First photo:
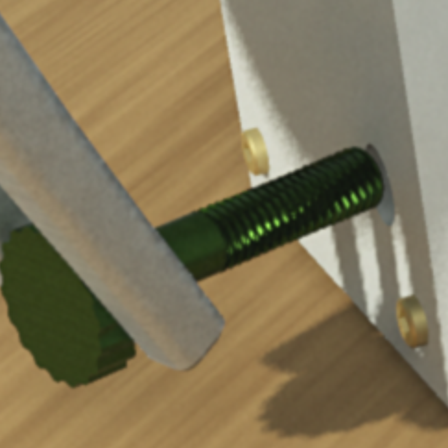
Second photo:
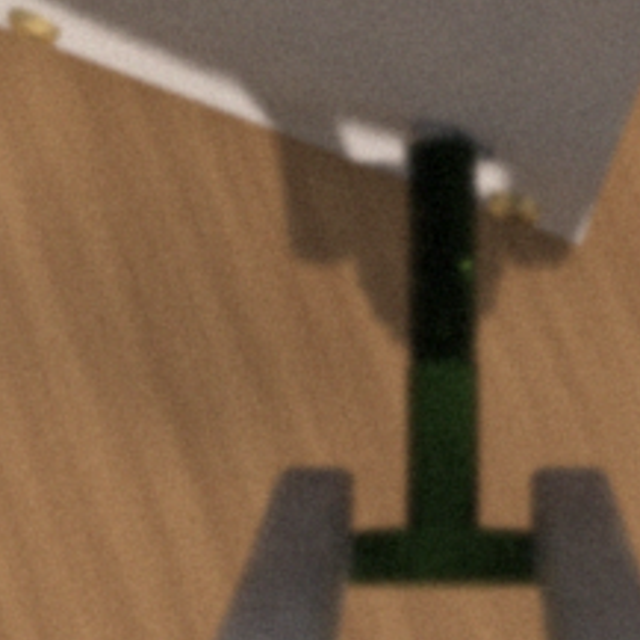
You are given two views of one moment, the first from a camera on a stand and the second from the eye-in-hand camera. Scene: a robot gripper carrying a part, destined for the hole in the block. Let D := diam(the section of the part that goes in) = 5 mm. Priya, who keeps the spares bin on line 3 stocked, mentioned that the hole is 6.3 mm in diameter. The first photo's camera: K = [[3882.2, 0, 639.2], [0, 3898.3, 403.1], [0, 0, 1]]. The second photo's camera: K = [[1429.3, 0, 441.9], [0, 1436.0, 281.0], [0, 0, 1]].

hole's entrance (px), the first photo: (379, 185)
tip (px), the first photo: (364, 176)
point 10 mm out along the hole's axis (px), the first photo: (252, 218)
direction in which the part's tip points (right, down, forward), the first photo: [0.72, -0.35, 0.60]
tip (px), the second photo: (442, 147)
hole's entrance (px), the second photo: (452, 140)
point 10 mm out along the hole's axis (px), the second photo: (398, 274)
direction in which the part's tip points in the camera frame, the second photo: [0.00, -0.97, 0.24]
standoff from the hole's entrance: 1.0 mm
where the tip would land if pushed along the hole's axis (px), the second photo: (447, 134)
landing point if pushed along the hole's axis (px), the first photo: (376, 173)
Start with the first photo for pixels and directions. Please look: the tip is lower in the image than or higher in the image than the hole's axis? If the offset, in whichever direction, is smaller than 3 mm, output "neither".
neither
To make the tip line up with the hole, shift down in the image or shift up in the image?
down
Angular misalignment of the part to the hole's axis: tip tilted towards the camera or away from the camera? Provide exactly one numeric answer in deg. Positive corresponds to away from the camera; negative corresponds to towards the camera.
20
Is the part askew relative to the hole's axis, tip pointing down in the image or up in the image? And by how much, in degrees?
up, 6 degrees
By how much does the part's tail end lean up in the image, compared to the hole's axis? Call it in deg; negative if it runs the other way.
-6
